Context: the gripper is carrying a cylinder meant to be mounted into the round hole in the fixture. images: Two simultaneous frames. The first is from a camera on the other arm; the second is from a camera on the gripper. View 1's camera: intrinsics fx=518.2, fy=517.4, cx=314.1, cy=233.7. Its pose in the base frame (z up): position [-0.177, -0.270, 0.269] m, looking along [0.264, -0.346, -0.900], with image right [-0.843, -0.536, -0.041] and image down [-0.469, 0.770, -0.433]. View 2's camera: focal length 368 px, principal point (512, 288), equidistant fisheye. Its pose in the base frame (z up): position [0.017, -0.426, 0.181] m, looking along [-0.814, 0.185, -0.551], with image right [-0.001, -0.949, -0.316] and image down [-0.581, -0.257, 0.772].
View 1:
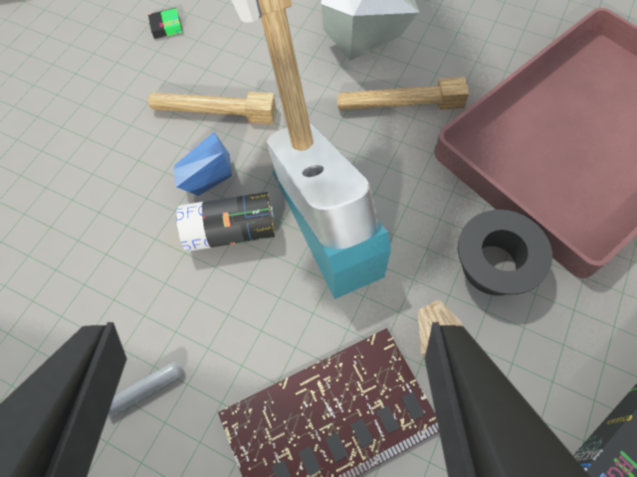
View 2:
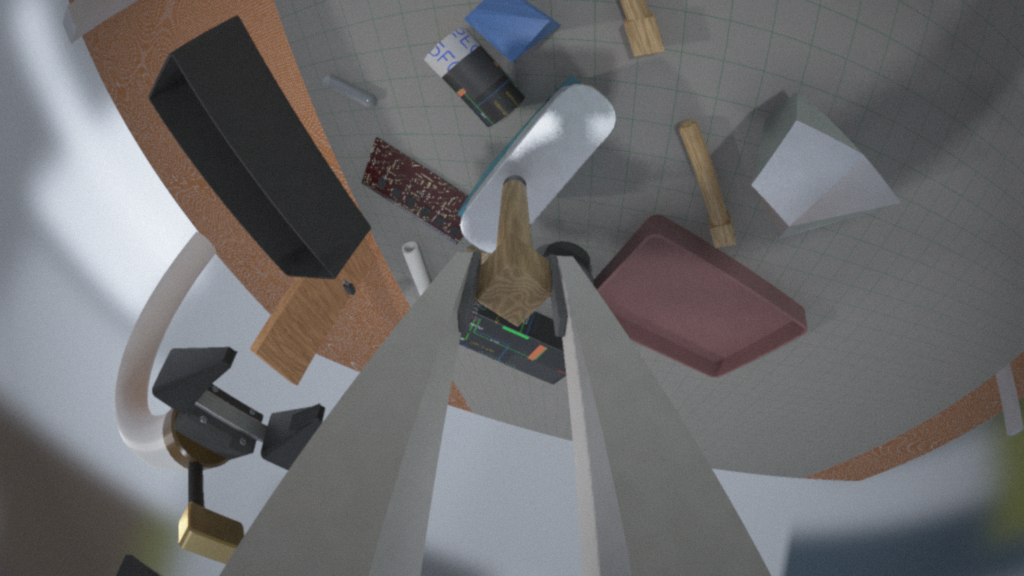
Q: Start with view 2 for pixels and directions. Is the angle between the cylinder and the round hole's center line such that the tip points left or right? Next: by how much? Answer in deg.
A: Left, 1 degree
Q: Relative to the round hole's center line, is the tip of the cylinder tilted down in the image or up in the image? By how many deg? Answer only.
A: Up, 3 degrees
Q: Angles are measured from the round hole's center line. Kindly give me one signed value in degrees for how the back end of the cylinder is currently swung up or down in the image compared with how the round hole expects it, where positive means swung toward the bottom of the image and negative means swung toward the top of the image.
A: +3°
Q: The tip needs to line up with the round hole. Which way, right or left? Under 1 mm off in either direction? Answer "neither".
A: neither
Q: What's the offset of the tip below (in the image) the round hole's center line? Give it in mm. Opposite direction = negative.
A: -1.7
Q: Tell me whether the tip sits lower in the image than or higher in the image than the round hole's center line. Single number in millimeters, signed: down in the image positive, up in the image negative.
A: -1.7
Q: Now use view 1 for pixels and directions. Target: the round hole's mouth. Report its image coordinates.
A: (313, 170)
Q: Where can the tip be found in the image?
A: (303, 146)
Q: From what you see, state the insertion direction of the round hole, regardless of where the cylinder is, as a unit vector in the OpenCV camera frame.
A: [0.23, 0.78, 0.59]
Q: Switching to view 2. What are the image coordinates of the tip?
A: (514, 190)
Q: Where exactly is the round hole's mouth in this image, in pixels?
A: (514, 186)
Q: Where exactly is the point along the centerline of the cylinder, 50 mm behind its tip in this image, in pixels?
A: (514, 240)
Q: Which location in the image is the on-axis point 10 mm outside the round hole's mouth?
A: (514, 192)
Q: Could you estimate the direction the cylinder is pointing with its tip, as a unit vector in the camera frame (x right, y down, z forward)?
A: [0.01, -0.55, 0.84]
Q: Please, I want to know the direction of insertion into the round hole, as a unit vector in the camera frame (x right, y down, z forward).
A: [0.02, -0.51, 0.86]
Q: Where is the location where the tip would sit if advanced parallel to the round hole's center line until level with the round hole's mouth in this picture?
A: (514, 183)
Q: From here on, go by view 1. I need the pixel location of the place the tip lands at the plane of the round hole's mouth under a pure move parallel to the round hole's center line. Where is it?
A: (310, 170)
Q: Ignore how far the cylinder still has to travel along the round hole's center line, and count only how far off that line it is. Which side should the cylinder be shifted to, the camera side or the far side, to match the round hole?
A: The camera side, 1.0 mm.
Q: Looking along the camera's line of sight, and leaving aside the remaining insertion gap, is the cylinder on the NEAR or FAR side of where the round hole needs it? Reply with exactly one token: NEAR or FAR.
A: FAR
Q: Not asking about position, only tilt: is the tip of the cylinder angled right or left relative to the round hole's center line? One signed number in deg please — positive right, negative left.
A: -3
